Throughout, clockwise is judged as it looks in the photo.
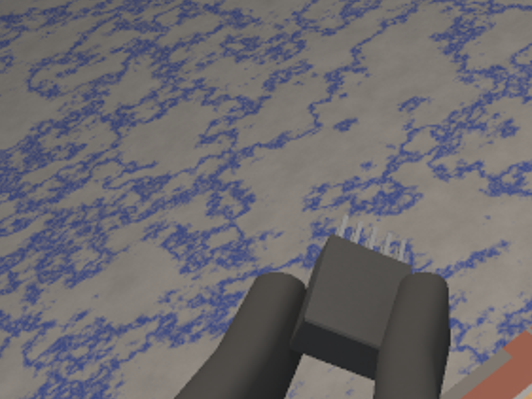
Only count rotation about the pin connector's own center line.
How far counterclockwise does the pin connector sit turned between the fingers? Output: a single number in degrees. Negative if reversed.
-29
